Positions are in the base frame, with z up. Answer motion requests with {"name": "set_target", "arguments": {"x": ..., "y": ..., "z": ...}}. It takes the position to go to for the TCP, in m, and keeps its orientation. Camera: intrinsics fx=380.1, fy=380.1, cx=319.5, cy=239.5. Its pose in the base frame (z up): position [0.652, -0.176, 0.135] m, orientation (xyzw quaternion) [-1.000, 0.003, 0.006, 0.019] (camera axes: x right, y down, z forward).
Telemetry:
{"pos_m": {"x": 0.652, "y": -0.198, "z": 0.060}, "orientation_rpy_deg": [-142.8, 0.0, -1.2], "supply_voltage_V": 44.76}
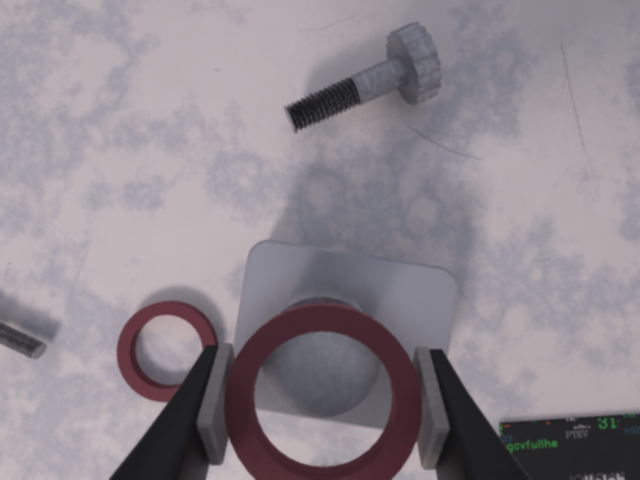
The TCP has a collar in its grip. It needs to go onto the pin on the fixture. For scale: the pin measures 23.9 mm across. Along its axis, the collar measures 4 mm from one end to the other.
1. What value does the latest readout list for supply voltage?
44.76 V
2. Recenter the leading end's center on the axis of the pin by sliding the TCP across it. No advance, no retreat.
{"name": "set_target", "arguments": {"x": 0.652, "y": -0.193, "z": 0.060}}
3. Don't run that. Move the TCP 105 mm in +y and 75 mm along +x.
{"name": "set_target", "arguments": {"x": 0.727, "y": -0.093, "z": 0.060}}
